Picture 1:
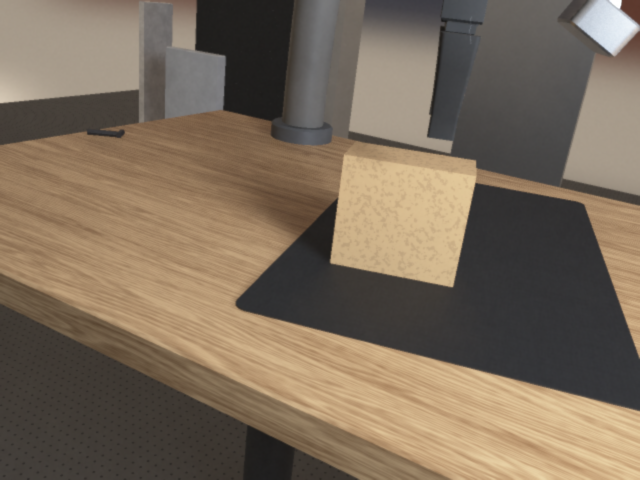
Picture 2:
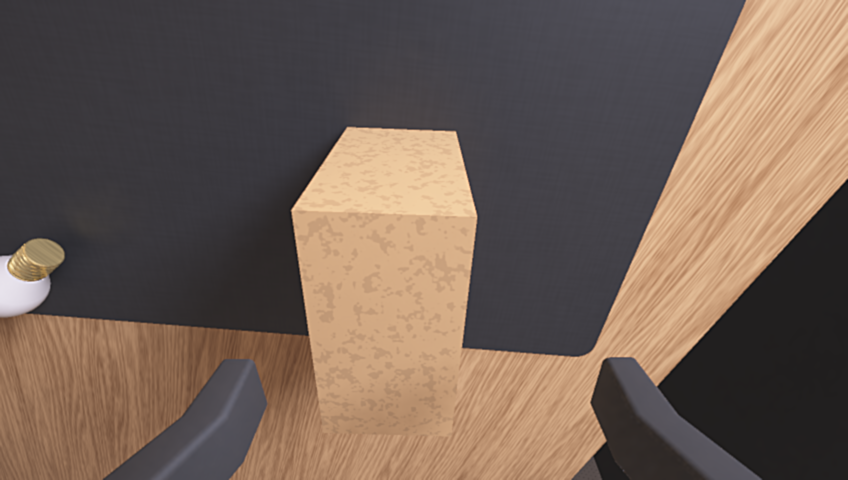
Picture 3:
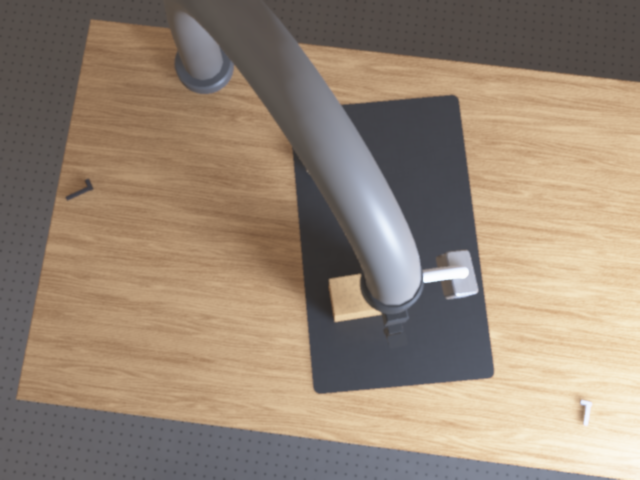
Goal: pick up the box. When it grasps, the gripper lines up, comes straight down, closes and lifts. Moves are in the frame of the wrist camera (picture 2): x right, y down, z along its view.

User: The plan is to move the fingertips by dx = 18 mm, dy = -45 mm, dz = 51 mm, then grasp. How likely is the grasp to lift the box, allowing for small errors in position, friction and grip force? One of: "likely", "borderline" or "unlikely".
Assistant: unlikely
